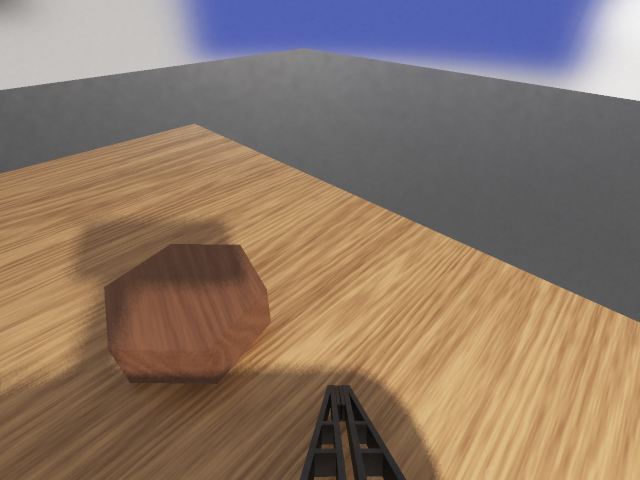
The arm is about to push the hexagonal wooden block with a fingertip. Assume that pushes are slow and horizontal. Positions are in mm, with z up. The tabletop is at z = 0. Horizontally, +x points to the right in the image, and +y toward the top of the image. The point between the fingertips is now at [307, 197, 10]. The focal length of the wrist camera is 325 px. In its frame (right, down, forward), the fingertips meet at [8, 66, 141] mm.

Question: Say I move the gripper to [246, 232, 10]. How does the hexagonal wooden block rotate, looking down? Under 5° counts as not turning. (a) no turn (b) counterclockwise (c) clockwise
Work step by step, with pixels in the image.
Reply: The push goes from [338, 392] to [216, 325].
In the image, it goes mostly left.
The center of mass is at [191, 305]. Projected to the push's height, it's at [193, 310].
The push's line passes through the center of mass.
Pushing left, through the center of mass, slides it with almost no turn.
Answer: a
